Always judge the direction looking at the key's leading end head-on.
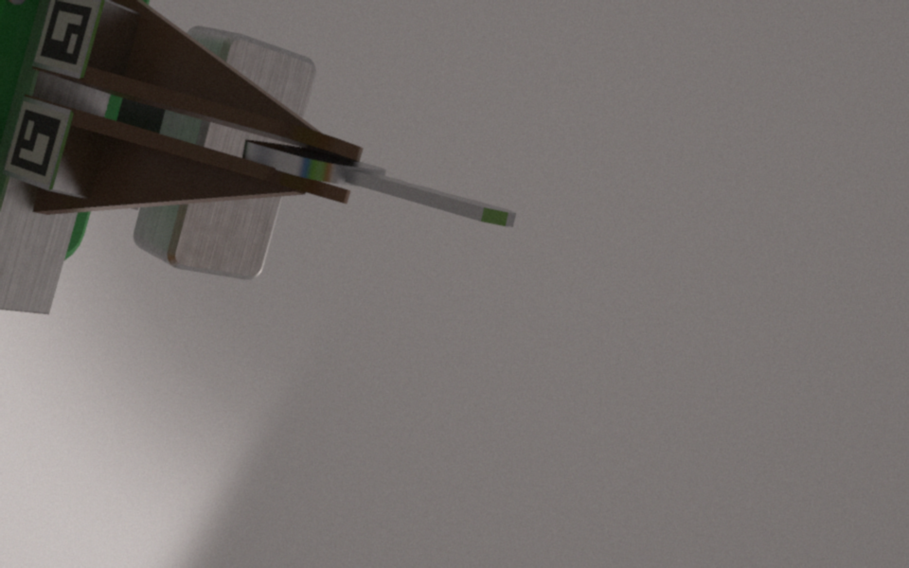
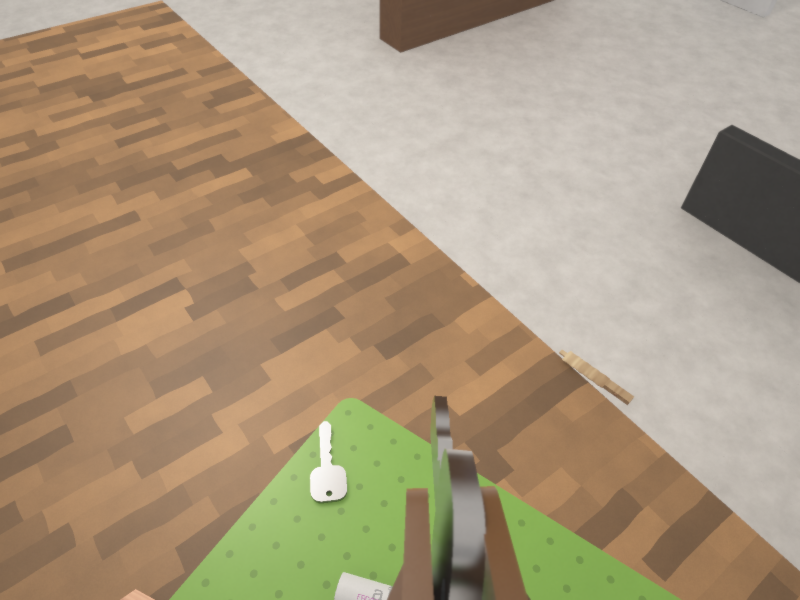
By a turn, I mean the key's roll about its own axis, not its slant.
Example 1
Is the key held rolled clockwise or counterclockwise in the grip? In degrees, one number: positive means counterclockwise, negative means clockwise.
+7

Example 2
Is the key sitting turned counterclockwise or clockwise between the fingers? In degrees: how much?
Counterclockwise, 7 degrees
